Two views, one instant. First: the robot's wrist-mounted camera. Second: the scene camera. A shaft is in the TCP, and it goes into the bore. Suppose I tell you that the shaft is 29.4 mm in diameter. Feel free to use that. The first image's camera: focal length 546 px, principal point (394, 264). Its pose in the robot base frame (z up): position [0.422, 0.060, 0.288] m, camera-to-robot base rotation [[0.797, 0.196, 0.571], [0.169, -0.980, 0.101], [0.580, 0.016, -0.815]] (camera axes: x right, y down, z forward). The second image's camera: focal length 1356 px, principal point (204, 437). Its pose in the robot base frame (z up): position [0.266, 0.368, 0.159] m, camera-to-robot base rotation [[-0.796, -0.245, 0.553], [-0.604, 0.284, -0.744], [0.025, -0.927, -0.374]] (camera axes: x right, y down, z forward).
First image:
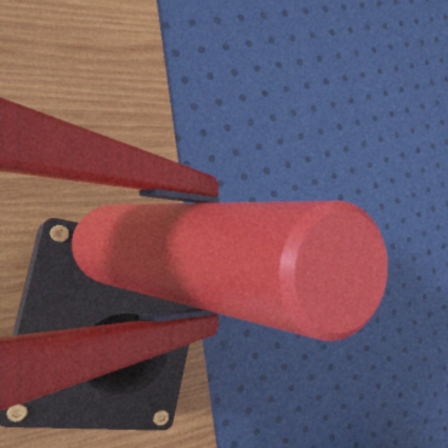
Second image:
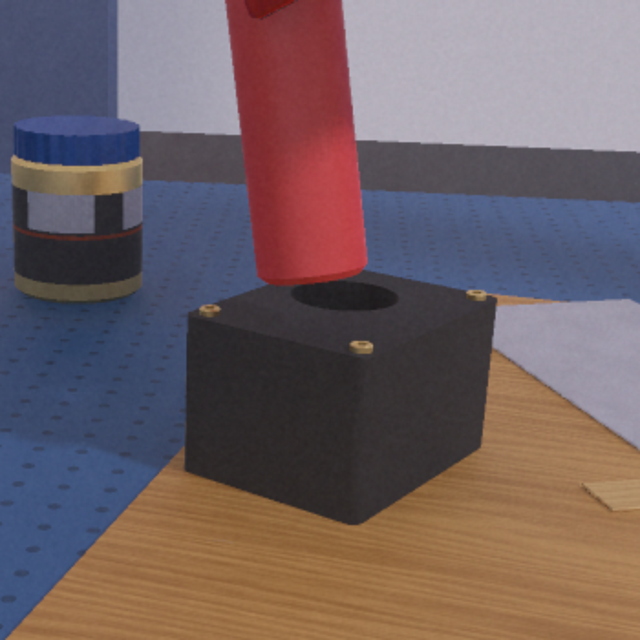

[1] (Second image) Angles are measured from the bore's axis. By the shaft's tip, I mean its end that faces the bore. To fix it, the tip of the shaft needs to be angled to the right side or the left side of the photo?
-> It needs to be angled to the left side.

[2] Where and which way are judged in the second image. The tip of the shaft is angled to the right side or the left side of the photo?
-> It is angled to the right side.

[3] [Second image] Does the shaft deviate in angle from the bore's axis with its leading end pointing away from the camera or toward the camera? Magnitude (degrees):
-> Toward, 7°

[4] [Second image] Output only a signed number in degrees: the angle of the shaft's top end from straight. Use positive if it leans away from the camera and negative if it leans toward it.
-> 7

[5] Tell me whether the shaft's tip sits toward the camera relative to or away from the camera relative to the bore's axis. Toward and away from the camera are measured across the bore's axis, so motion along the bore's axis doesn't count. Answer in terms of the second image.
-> Toward

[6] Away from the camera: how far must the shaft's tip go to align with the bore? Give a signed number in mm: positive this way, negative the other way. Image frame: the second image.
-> +42.9
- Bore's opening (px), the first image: (124, 354)
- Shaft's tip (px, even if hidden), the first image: (114, 244)
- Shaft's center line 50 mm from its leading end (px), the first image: (176, 251)
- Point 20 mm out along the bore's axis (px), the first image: (134, 362)
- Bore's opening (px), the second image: (344, 295)
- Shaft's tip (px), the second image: (312, 276)
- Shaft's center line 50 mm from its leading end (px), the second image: (292, 83)
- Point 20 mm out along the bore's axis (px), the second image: (348, 229)
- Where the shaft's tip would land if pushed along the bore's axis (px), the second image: (309, 336)
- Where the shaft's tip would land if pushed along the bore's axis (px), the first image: (107, 245)

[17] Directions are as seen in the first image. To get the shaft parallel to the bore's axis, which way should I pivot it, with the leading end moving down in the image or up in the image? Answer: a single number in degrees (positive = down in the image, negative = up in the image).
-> +3

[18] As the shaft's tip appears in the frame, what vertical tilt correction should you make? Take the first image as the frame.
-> Tip tilted down
